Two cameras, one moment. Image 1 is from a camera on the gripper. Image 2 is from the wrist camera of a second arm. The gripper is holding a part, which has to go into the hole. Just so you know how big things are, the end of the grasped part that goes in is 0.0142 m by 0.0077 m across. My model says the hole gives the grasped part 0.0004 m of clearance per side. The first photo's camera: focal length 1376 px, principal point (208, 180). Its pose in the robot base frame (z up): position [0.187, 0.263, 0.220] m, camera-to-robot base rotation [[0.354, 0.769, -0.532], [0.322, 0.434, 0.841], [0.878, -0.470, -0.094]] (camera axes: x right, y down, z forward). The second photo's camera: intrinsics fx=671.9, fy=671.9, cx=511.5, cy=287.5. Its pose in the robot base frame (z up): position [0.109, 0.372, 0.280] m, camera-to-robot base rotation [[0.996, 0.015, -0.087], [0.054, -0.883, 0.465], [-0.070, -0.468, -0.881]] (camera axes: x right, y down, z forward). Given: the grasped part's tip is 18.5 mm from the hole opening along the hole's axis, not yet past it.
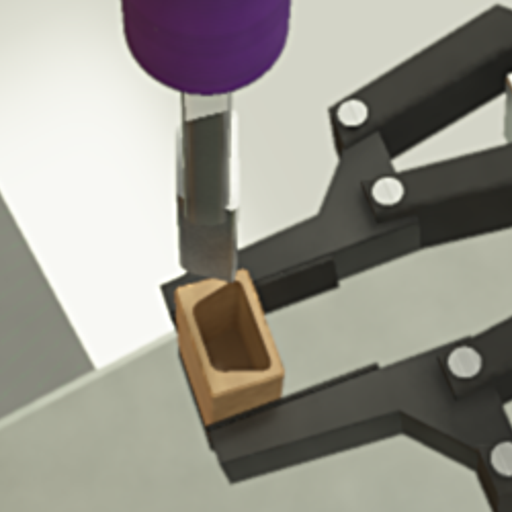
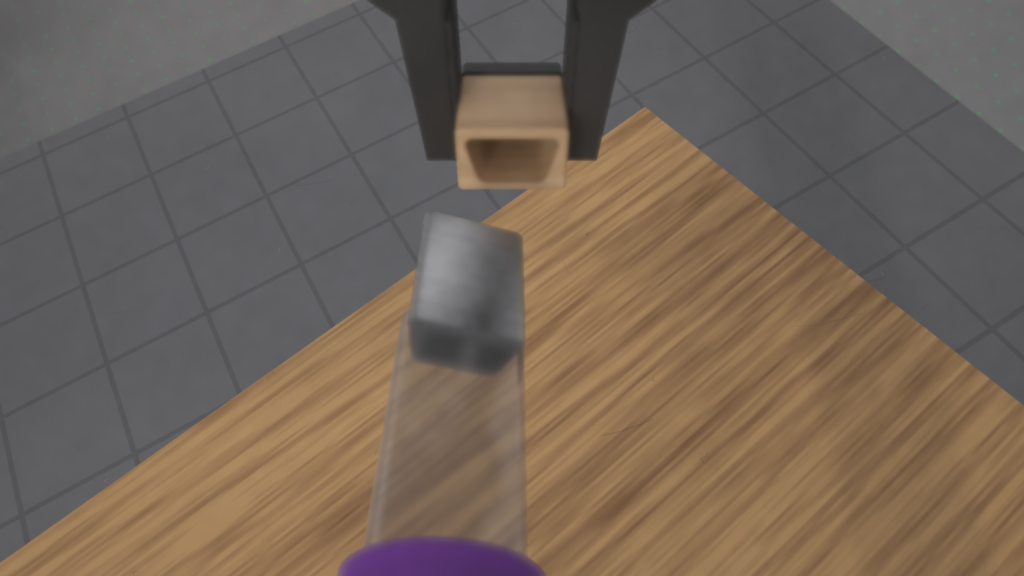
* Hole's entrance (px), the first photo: (229, 330)
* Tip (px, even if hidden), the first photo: (206, 237)
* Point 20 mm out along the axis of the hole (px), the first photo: (231, 268)
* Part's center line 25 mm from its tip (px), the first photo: (206, 139)
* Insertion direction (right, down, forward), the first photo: [0.00, 0.50, 0.86]
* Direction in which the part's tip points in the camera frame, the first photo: [0.00, 0.50, 0.86]
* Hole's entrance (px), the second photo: (511, 161)
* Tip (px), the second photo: (468, 241)
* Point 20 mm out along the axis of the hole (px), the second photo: (511, 240)
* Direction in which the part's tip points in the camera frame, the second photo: [0.00, -0.69, 0.73]
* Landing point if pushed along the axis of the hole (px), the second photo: (474, 168)
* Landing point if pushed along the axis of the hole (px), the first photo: (207, 296)
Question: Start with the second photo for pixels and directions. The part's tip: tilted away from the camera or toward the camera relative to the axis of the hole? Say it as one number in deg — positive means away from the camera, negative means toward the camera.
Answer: 0.0
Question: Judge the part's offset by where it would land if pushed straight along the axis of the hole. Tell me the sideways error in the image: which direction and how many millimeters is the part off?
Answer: Left, 6.1 mm
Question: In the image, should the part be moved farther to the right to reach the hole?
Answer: Yes
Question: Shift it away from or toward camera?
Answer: Toward
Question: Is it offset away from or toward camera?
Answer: Away
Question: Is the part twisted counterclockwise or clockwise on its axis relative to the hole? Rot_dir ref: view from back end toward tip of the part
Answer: Clockwise
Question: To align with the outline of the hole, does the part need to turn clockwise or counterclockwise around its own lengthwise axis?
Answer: Counterclockwise
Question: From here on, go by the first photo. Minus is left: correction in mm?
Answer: 3.3 mm
